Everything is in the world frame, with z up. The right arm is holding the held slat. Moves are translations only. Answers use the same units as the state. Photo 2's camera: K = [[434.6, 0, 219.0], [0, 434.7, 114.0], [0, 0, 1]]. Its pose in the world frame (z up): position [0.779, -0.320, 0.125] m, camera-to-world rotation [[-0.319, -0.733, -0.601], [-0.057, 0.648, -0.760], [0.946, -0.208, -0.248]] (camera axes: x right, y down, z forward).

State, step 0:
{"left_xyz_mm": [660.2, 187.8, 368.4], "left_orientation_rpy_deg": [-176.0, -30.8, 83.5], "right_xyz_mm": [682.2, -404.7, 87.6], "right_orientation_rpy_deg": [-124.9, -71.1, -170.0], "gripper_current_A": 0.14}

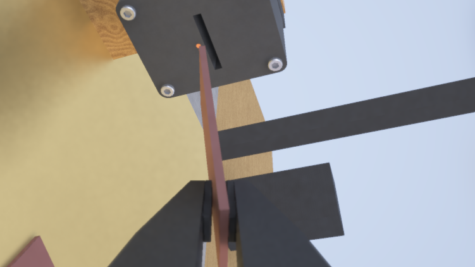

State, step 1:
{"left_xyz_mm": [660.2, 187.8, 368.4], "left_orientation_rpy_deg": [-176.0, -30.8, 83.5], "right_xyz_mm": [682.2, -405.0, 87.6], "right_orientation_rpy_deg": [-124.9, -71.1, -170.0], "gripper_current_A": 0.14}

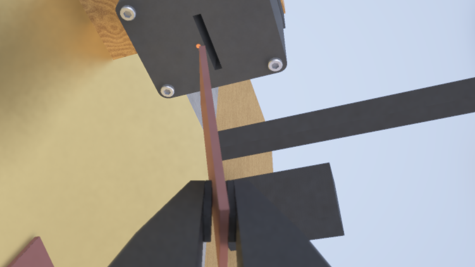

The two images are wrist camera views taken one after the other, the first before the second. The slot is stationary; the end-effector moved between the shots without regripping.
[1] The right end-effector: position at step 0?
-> [682.2, -404.7, 87.6]

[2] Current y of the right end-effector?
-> -405.0

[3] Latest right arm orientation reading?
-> [-124.9, -71.1, -170.0]

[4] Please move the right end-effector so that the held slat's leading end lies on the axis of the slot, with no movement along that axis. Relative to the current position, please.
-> [0.0, 0.0, 0.3]

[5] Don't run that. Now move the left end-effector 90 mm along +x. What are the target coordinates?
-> [750.2, 187.8, 368.4]
